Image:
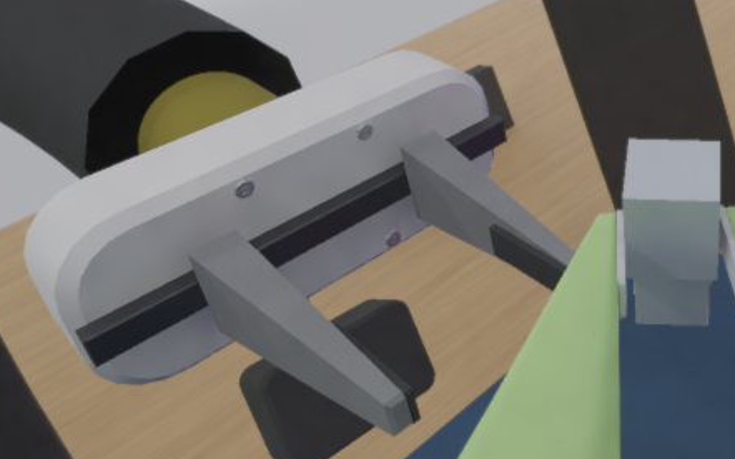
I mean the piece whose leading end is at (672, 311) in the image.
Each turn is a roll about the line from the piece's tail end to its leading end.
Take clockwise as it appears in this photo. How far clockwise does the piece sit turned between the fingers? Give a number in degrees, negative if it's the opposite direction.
6
